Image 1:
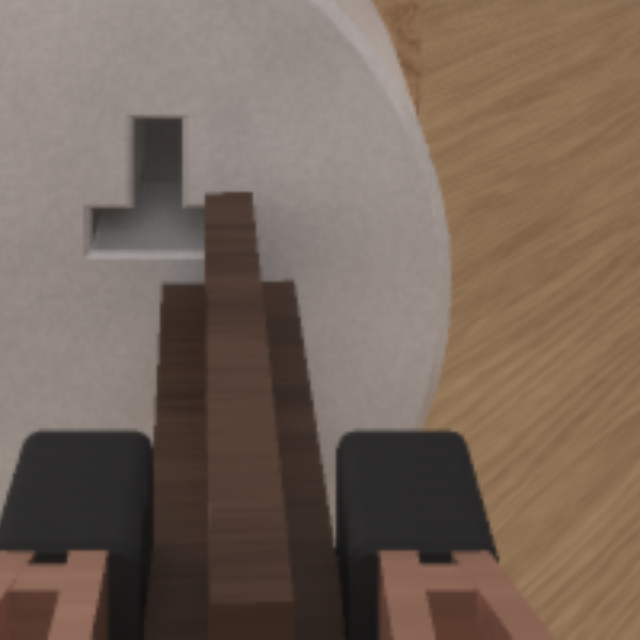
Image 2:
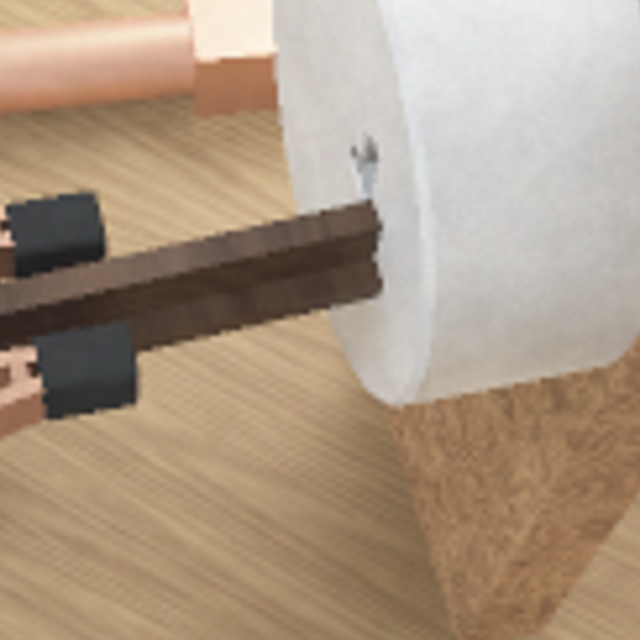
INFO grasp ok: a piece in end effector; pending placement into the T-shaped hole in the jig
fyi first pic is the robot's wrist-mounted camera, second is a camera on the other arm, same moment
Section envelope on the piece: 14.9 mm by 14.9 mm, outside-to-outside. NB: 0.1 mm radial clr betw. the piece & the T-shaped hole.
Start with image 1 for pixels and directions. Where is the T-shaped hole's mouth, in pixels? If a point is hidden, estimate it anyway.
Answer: (157, 187)

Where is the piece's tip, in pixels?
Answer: (228, 258)

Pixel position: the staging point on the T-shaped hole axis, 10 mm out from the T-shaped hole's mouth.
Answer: (150, 225)

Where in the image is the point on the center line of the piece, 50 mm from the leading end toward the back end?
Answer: (243, 554)

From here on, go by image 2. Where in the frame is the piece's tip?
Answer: (371, 236)

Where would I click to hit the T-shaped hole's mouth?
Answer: (367, 170)

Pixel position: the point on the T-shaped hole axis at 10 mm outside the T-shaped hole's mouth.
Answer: (308, 181)

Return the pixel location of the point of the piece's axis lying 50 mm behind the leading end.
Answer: (79, 303)

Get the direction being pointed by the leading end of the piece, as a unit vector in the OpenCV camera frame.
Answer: [0.97, -0.23, 0.12]

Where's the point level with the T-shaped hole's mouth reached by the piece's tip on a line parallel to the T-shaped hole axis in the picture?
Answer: (374, 236)

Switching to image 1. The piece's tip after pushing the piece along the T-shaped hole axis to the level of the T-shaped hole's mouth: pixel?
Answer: (228, 256)

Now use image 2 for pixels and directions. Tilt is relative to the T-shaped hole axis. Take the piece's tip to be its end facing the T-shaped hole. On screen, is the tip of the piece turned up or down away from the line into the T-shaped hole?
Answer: up

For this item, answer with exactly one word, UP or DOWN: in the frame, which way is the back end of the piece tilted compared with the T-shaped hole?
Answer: DOWN

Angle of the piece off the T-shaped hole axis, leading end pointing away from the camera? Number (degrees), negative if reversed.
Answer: 1

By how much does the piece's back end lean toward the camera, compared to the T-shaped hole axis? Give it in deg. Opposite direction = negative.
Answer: 1

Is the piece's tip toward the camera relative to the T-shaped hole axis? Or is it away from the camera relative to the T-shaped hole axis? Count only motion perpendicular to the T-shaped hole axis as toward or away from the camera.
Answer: Away

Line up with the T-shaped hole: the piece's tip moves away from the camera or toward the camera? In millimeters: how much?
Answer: Toward, 2.7 mm
